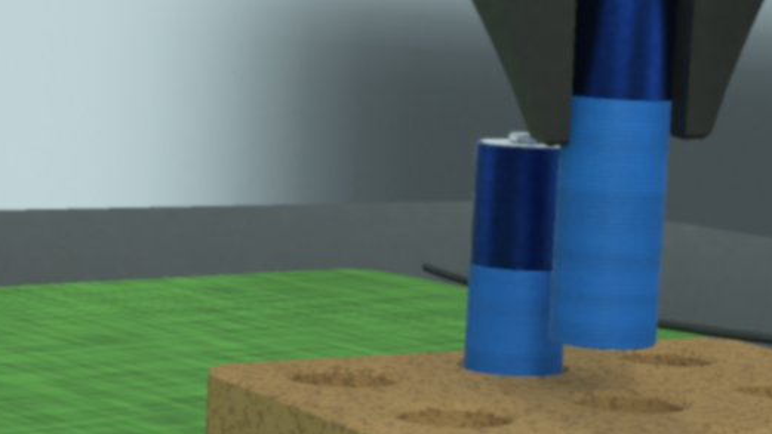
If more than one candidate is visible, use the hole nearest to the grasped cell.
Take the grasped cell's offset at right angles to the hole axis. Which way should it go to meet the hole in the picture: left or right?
Right
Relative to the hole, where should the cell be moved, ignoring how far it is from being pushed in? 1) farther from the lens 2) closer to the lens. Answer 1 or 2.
1
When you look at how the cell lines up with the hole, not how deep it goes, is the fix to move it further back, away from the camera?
Yes
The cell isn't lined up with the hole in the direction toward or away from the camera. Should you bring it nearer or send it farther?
Farther
